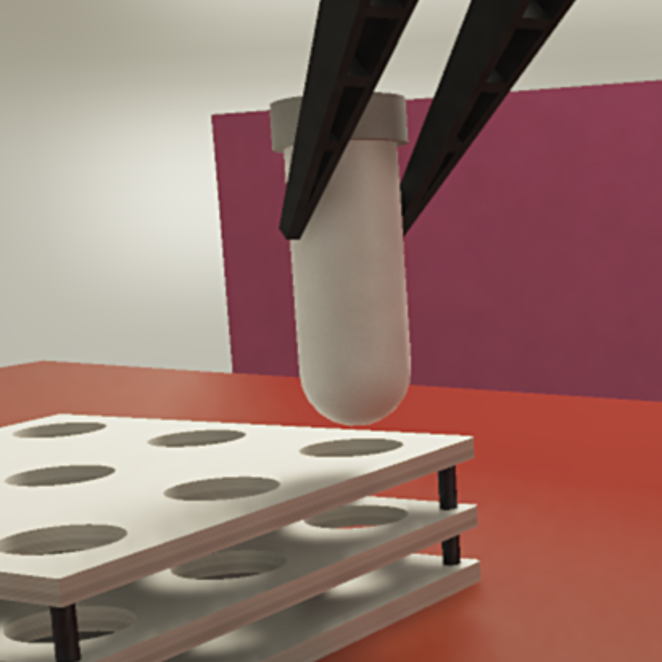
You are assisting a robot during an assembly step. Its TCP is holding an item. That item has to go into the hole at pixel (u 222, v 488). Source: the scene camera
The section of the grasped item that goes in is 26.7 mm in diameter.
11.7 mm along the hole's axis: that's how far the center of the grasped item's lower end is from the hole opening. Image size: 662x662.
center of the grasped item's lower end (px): (359, 424)
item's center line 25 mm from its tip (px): (352, 320)
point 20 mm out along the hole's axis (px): (214, 404)
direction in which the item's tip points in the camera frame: [0.06, 0.99, 0.11]
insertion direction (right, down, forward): [0.05, 0.98, 0.21]
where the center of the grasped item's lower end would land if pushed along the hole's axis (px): (362, 472)
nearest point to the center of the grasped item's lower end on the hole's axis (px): (217, 439)
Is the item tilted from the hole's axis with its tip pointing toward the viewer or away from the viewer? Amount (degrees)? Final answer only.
6° toward
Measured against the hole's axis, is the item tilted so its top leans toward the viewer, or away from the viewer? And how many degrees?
6° away
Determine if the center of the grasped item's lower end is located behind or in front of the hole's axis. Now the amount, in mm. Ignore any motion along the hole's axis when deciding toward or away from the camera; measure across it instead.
6 mm behind
